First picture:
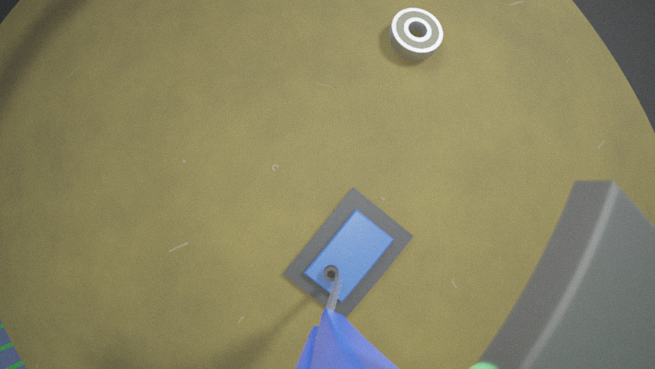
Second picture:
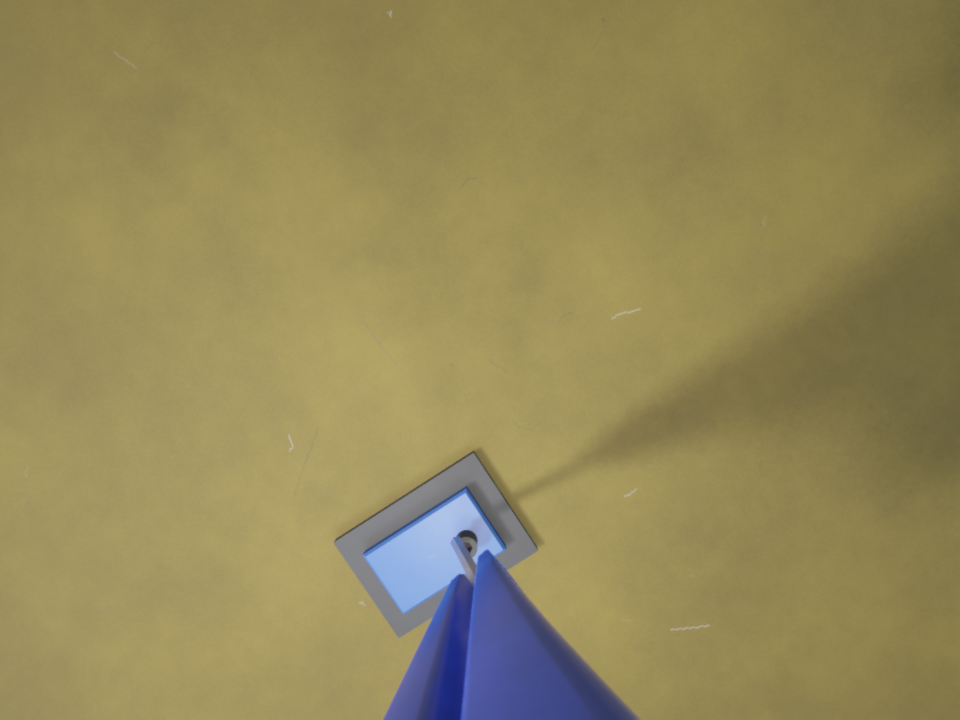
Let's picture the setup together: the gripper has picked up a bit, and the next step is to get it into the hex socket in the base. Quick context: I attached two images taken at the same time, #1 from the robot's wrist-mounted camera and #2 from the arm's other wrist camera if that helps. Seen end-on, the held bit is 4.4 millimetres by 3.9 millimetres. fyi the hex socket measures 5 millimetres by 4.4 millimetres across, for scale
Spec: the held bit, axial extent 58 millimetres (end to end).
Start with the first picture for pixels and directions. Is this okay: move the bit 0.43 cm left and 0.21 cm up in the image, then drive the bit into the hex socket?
No. Swing the bit's rear end 8° right and 13° up in the image, pivoting on its tip. Then make that move, and slide it straight in.
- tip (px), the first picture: (338, 278)
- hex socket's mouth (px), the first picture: (331, 274)
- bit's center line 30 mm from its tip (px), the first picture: (330, 306)
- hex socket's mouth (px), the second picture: (466, 548)
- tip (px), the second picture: (456, 542)
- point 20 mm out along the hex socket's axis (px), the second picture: (463, 576)
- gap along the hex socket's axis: 0.22 cm
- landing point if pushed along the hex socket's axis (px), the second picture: (456, 539)
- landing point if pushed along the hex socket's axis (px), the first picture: (338, 278)
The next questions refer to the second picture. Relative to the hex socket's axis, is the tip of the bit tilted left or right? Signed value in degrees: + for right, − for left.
-11
